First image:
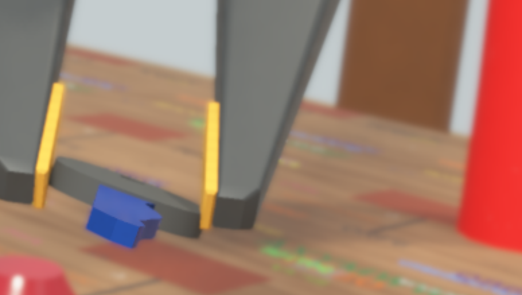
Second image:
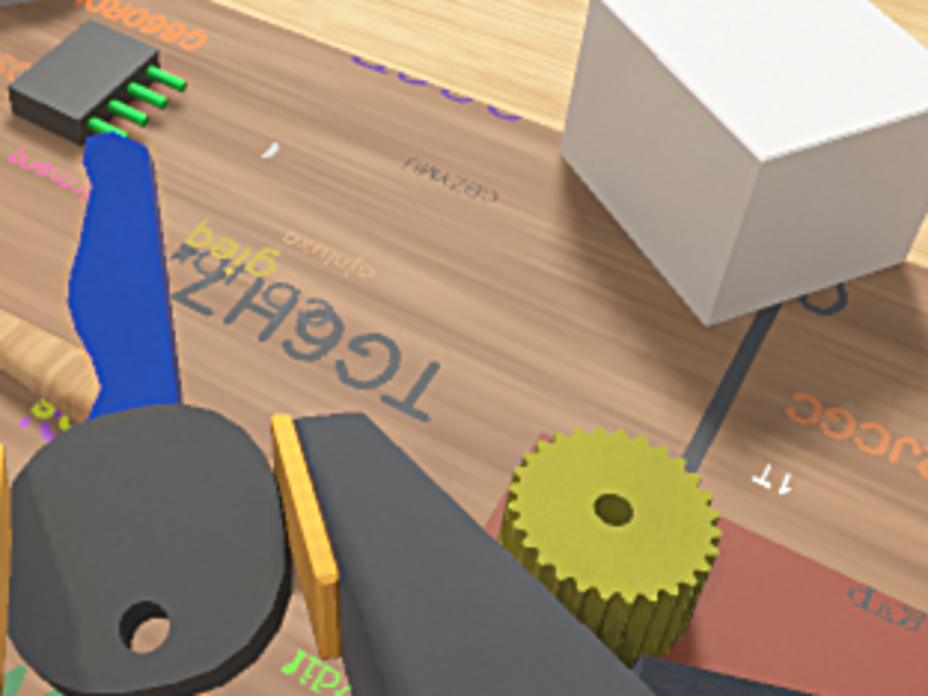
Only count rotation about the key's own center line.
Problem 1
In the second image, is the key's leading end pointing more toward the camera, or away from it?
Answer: away
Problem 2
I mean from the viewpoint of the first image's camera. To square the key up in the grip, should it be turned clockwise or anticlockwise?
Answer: anticlockwise
